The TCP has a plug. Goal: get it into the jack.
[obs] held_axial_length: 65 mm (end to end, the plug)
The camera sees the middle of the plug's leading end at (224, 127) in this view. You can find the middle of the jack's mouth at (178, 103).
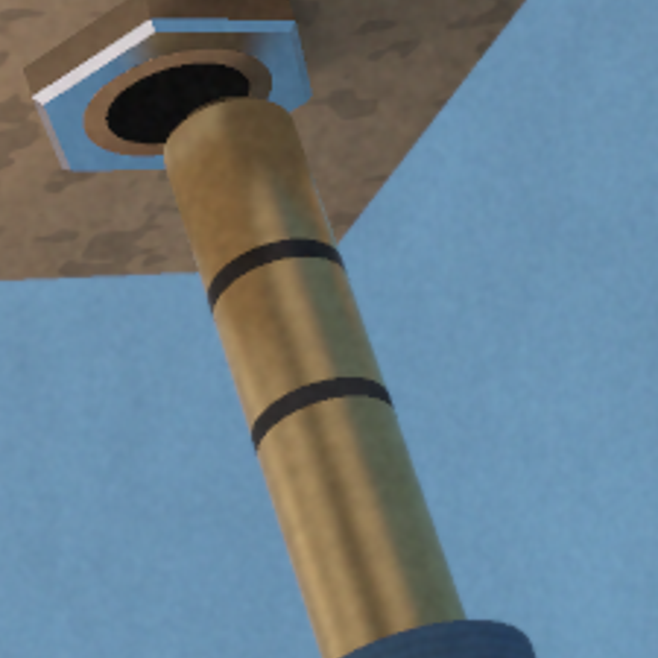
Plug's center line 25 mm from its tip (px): (376, 583)
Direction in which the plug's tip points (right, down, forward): [-0.29, -0.84, 0.46]
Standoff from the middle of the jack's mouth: 1.5 mm
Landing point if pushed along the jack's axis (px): (215, 99)
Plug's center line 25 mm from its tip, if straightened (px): (370, 614)
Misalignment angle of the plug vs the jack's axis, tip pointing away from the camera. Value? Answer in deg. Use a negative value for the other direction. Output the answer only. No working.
7.4
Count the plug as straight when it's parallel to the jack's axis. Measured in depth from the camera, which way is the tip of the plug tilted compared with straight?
Away from the camera
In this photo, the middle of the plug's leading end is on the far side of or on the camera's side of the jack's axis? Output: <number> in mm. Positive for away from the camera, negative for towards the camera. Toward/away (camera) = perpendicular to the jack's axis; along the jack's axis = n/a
0.6
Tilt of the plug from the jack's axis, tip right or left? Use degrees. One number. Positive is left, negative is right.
1.4
